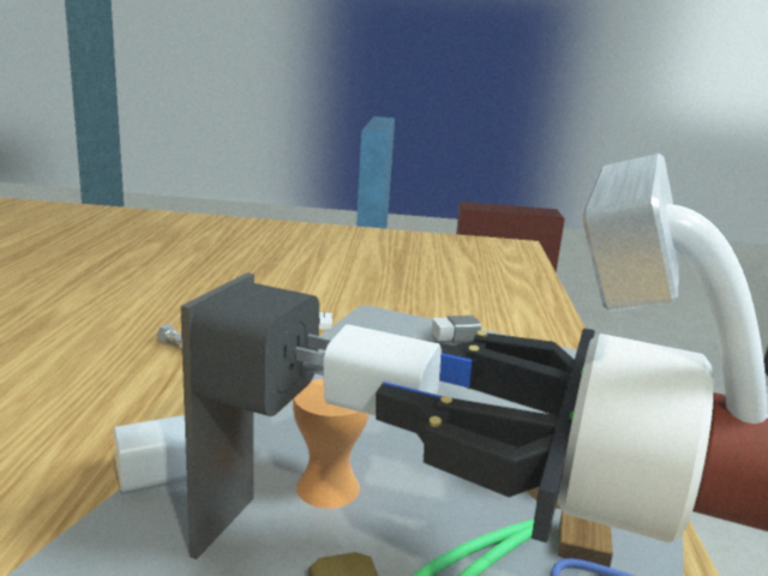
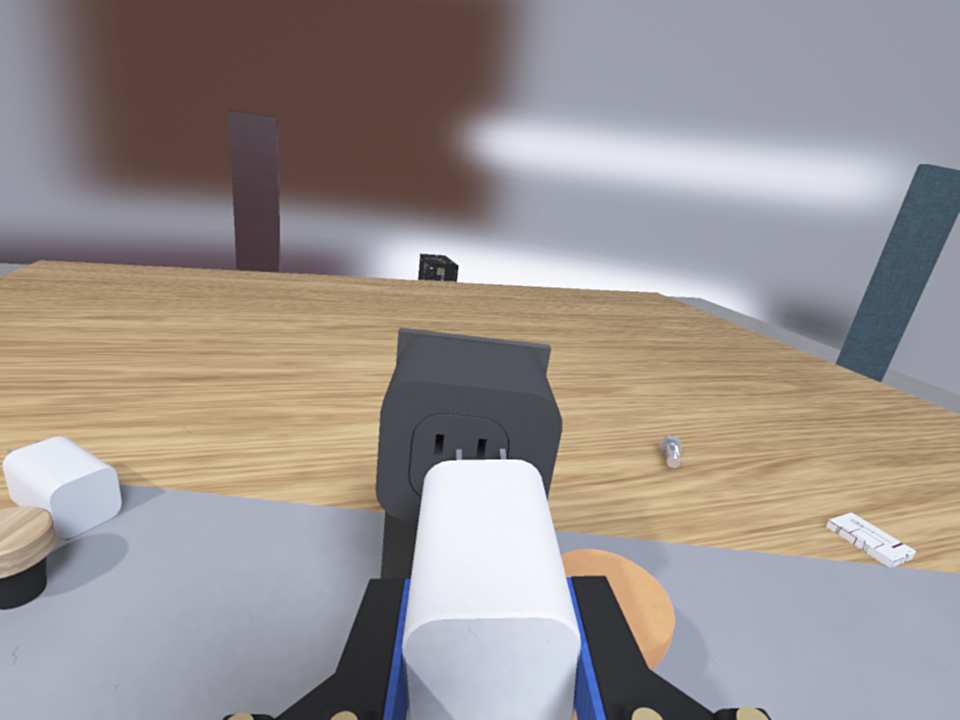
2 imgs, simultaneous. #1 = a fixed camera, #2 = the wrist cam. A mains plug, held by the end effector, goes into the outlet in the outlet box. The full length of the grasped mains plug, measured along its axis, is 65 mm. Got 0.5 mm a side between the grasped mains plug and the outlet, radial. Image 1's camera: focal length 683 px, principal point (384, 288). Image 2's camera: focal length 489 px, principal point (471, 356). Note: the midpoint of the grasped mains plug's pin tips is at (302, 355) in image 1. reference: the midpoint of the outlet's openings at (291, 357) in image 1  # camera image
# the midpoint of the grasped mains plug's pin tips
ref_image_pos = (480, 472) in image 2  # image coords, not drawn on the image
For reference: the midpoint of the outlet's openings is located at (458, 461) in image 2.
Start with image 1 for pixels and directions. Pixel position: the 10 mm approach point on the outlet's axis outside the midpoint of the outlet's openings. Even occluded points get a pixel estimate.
(310, 362)

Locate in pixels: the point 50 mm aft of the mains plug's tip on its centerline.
(399, 378)

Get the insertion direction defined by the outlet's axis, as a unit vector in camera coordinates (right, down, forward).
[-0.93, -0.18, 0.32]

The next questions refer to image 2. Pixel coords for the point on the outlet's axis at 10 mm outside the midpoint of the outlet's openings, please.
(457, 481)

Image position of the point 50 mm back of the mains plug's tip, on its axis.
(488, 613)

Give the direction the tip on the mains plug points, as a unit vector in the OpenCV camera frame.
[-0.01, -0.36, 0.93]

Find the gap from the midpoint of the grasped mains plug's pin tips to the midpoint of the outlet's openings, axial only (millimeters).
2.3 mm

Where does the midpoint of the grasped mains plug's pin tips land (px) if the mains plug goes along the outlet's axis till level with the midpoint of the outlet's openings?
(480, 468)

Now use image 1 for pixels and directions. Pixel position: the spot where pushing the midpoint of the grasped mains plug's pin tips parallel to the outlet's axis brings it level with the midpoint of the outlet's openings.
(298, 354)

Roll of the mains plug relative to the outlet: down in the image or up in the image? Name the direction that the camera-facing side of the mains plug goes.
down

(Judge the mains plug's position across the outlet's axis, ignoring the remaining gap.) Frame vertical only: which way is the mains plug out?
Toward the top

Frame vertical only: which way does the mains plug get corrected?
Toward the bottom

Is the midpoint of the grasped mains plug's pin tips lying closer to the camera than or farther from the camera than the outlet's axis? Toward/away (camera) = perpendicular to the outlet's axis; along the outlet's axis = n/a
farther

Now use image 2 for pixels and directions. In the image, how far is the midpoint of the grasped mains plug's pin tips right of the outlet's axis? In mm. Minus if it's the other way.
6.8

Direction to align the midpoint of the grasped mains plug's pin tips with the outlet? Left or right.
left
